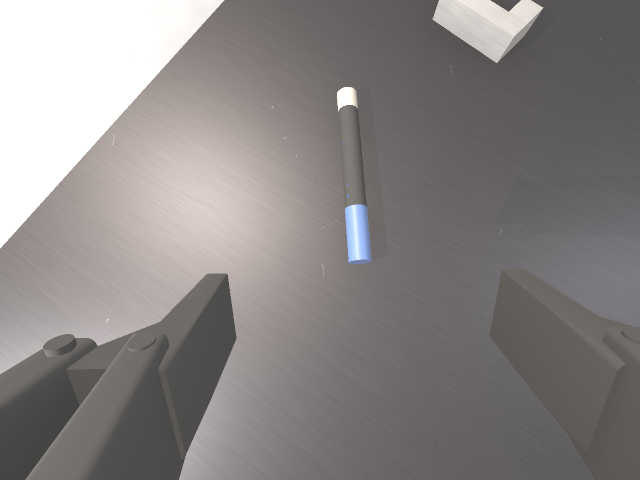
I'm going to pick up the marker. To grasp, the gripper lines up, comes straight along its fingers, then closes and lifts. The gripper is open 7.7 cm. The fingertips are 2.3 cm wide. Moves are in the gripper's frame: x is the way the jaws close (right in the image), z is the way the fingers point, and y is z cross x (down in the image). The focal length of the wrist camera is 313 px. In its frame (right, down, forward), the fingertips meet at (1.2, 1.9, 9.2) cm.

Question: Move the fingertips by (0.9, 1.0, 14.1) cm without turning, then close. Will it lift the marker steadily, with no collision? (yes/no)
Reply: yes

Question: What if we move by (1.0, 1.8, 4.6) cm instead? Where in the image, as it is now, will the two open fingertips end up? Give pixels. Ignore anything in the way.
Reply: (286, 286) and (457, 283)

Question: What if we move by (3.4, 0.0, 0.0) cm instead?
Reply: (347, 306) and (615, 302)

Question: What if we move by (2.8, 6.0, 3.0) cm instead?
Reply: (328, 385) and (501, 384)

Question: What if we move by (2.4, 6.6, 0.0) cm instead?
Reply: (318, 462) and (531, 462)

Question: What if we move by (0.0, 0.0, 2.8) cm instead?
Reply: (253, 267) and (457, 264)

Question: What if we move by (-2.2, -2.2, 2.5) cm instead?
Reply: (181, 214) and (402, 210)

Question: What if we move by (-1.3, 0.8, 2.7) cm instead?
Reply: (221, 288) and (421, 285)

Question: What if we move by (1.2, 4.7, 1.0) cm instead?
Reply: (286, 400) and (493, 399)
